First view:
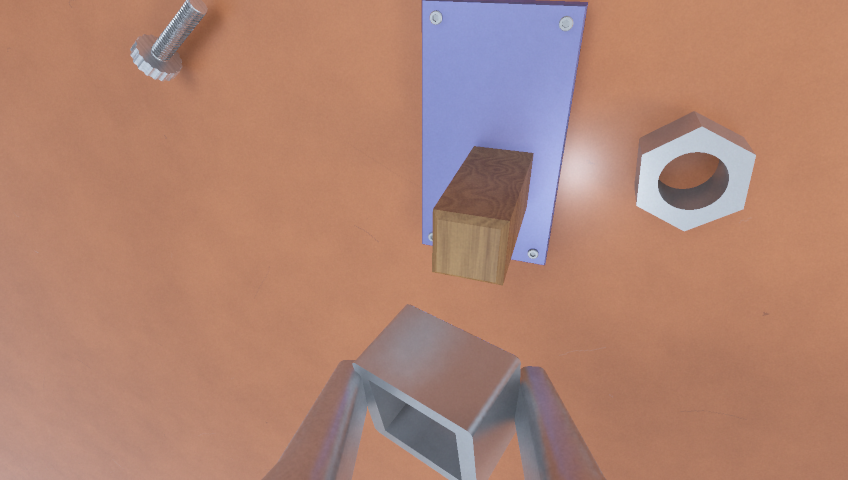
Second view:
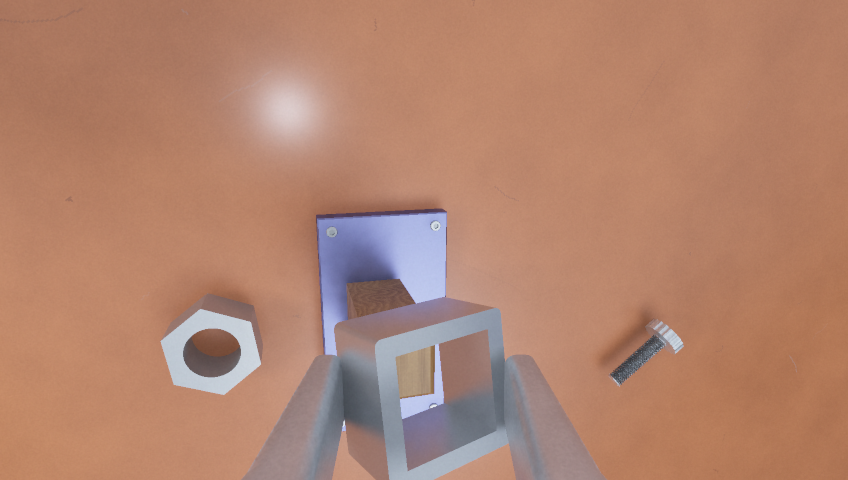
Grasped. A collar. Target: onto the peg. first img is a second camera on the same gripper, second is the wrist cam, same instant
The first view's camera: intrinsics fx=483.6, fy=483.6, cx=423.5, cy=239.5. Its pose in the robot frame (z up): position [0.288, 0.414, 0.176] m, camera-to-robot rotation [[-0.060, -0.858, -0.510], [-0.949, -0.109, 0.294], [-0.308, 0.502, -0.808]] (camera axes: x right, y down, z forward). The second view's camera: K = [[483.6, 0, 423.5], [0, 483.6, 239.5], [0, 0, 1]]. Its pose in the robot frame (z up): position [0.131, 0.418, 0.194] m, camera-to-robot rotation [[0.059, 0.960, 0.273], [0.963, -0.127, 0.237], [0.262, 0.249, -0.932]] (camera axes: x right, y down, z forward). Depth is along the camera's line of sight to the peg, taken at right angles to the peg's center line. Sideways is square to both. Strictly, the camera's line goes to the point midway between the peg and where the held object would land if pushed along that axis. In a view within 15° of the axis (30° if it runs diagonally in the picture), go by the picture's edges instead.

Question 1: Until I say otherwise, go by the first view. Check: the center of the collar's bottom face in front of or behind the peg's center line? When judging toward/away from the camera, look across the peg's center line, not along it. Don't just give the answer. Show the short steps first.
The first view: leading end at [463, 366], peg at [466, 251]
The second view: leading end at [400, 371], peg at [402, 371]
Let g be the gap along the axis, d the offset away from the first view's camera, and s the offset to the right in the first view
s ≈ 10.5 mm
In the first view it looks 27.5 mm out along the axis: 0.57 g + 0.82 d - 0.05 s = 27.5
In the second view it looks 0.0 mm out along the axis: 0.54 g - 0.7 d - 0.47 s = 0.0
Solving: g = 28.1 mm, d = 14.6 mm
So: behind
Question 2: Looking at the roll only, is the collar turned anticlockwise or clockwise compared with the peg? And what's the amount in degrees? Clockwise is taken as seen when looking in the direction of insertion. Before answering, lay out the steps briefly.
Across its leading end, its midline runs from [413, 340] to [520, 397]
Matched to the peg, that would run from [413, 339] to [519, 397]
So it's rolled about 1° anticlockwise
So: anticlockwise, 1°
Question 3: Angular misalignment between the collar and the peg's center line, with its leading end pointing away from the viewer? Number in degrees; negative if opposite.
-16
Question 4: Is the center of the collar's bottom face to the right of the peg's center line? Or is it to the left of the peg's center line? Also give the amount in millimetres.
right, 10.5 mm
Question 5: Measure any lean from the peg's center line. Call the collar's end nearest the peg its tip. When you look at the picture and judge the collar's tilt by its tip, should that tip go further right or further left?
The tip should go further left.
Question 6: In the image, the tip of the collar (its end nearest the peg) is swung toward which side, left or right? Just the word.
right
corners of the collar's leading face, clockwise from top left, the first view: [405, 301], [521, 357], [518, 429], [420, 373]
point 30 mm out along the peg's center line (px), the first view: [437, 316]
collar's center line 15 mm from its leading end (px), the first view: [430, 412]
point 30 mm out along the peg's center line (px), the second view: [428, 429]
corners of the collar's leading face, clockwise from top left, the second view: [332, 323], [447, 295], [458, 413], [348, 457]
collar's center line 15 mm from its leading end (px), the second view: [434, 388]
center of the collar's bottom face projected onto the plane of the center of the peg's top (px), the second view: [380, 325]
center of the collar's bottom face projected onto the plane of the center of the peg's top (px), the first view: [485, 300]
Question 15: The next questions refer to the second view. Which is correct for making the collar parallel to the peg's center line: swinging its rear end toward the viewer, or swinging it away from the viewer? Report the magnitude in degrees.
away, 5°
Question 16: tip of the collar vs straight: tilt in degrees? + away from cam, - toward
+5°
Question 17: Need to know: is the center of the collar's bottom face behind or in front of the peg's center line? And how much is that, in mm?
in front, 17.9 mm
